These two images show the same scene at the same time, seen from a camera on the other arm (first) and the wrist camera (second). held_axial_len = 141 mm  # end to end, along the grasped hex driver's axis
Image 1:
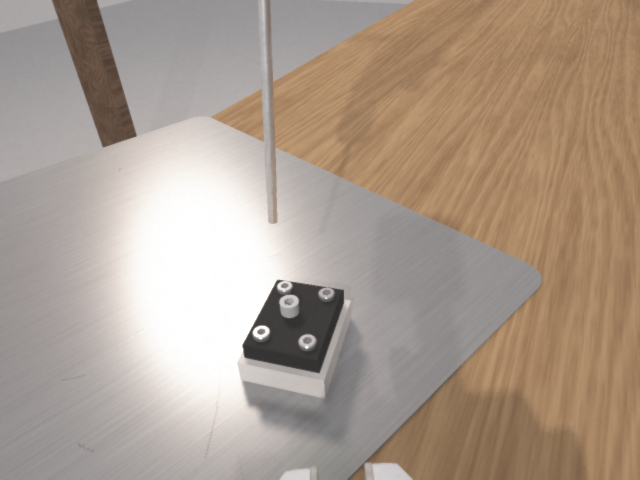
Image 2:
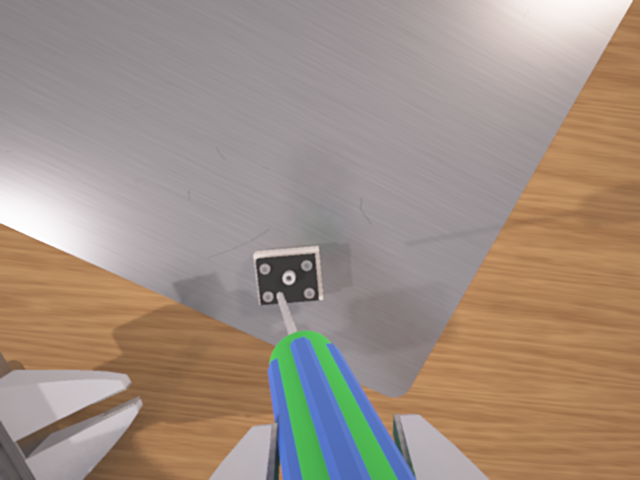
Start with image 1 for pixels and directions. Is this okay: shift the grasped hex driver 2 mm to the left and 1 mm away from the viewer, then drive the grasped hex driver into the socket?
No. That move goes the wrong way. Swing the grasped hex driver's back end 4° to the left and 11° toward the viewer, pivoting on its tip. Shift the grasped hex driver 2 mm to the right and 1 mm away from the viewer. Then guide it straight in.
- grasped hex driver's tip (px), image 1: [272, 222]
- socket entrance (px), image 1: [289, 301]
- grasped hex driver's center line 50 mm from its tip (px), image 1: [266, 55]
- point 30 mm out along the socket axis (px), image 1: [281, 235]
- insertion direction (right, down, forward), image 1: [0.05, 0.81, 0.59]
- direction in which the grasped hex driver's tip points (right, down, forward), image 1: [-0.01, 0.90, 0.43]
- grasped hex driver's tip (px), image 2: [279, 295]
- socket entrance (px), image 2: [288, 278]
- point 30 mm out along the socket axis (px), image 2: [284, 294]
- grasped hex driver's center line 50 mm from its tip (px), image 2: [293, 335]
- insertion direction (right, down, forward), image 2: [0.00, -0.17, 0.99]
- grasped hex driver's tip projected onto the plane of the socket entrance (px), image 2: [285, 275]
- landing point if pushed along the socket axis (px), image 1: [283, 303]
